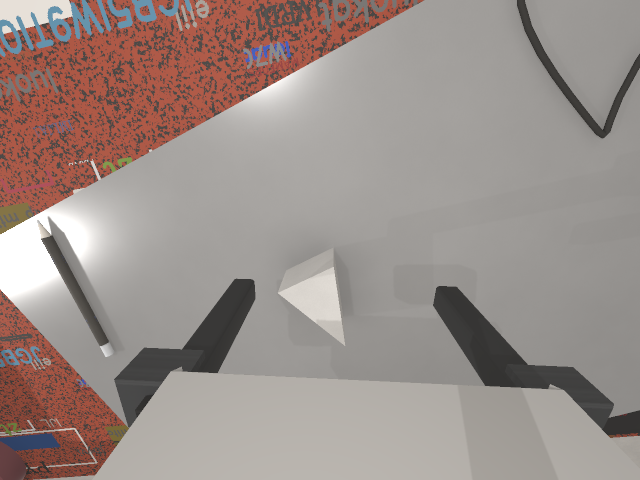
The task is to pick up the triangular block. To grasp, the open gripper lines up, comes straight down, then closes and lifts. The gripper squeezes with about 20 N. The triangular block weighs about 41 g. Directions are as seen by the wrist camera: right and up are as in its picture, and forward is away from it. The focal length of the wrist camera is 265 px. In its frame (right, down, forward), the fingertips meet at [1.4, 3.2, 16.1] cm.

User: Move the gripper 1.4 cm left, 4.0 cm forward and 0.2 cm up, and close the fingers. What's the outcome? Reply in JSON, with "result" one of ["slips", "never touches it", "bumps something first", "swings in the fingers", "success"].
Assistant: {"result": "success"}

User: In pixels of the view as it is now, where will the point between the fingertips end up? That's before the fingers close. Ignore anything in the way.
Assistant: [320, 279]

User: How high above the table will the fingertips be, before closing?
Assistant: 1.3 cm

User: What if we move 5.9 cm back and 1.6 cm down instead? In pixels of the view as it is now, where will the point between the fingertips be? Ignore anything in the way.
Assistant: [357, 365]

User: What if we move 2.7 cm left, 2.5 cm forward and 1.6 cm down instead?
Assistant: [301, 308]
